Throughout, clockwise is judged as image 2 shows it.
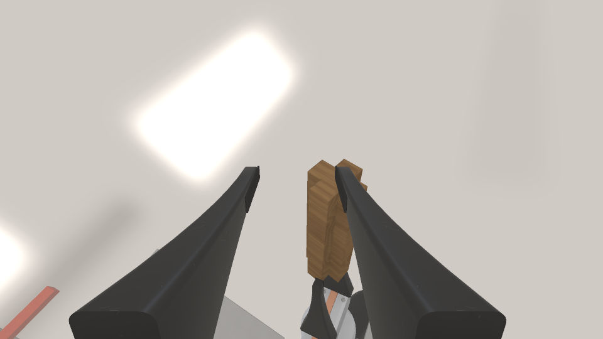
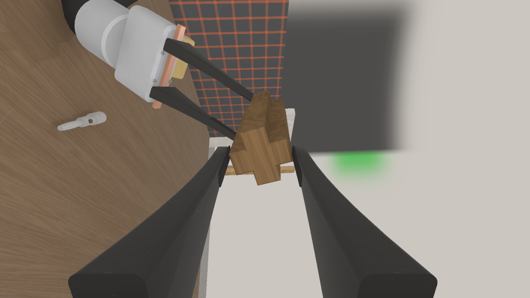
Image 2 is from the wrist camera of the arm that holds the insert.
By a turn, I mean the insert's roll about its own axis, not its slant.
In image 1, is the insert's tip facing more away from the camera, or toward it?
Toward
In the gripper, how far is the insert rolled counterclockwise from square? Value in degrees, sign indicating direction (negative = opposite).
16
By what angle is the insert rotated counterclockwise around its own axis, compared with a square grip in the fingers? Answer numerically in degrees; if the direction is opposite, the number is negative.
16
